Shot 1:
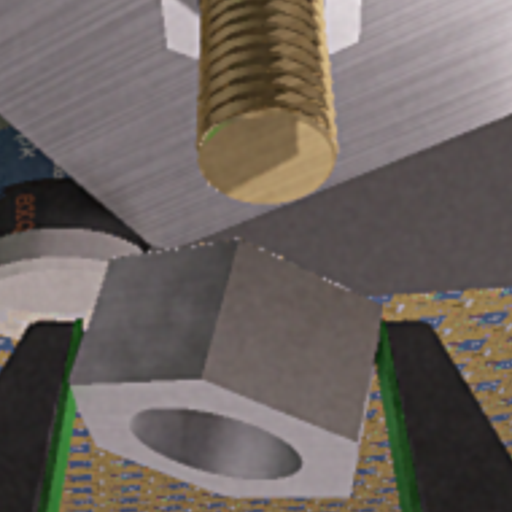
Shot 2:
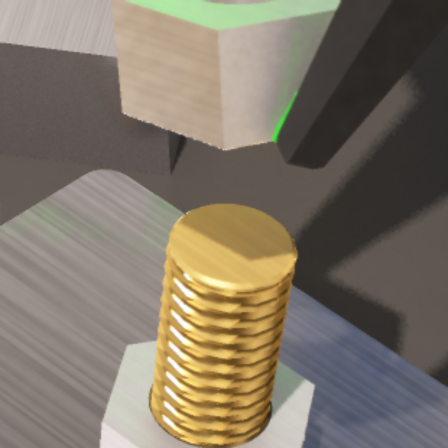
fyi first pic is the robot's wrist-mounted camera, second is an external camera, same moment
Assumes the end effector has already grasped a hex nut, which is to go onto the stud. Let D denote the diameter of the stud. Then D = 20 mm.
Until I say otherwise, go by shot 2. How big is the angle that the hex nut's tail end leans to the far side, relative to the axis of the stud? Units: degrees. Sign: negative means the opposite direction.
+10.5

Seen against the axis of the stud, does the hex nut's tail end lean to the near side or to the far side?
far side

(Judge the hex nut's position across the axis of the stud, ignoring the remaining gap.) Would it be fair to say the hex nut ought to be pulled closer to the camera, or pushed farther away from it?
pulled

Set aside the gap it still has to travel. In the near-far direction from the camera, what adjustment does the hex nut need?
Move it nearer the camera.

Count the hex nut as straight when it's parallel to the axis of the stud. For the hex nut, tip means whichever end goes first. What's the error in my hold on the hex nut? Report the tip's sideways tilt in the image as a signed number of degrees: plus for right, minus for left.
9.8°

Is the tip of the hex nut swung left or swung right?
It's swung right.

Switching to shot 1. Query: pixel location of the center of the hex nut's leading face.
(248, 318)

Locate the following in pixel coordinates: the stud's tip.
(267, 162)

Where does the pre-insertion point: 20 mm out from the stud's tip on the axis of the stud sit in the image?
(270, 282)

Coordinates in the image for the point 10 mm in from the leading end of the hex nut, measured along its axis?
(229, 392)

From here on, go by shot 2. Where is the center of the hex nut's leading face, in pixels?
(248, 91)

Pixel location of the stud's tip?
(233, 242)

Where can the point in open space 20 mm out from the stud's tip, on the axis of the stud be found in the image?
(248, 135)

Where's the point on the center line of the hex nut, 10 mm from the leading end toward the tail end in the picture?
(245, 23)

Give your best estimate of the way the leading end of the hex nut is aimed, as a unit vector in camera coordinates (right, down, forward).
[0.01, 0.78, 0.63]

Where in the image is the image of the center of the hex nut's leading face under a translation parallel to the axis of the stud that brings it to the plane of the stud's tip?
(229, 230)

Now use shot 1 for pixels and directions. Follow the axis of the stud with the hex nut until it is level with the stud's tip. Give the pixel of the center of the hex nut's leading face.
(246, 161)

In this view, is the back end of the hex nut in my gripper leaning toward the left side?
Yes

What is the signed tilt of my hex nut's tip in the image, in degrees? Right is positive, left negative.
13.5°
